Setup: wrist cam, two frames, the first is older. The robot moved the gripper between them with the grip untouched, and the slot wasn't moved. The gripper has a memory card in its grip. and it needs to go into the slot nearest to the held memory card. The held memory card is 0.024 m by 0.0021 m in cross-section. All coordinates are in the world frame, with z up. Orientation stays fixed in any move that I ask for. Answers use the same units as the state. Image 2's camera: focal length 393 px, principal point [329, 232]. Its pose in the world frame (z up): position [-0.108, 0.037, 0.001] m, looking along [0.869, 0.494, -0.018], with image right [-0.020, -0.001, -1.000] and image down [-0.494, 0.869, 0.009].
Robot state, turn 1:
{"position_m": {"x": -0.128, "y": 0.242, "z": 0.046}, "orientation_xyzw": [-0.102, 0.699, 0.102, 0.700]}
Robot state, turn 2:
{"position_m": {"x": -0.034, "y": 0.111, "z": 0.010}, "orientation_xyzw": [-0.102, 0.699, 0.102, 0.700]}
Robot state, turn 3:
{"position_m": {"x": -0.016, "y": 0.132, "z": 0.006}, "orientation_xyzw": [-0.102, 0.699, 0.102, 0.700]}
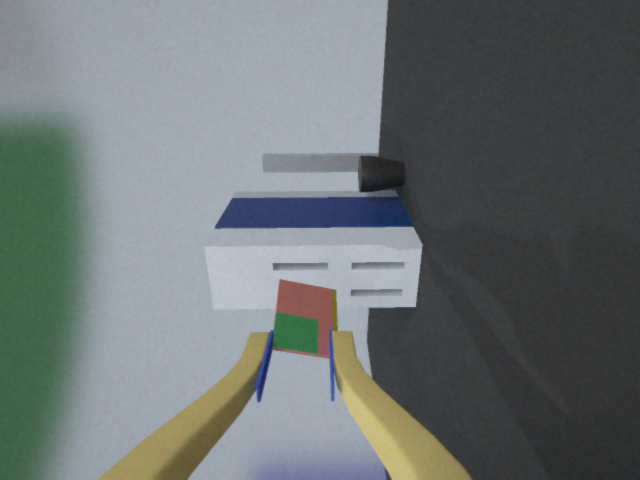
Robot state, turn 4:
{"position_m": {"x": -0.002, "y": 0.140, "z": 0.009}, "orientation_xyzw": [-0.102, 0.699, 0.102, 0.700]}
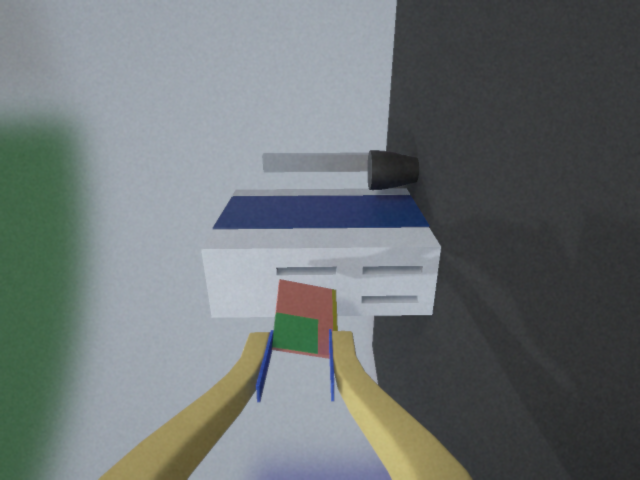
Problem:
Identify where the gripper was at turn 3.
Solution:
{"x": -0.016, "y": 0.132, "z": 0.006}
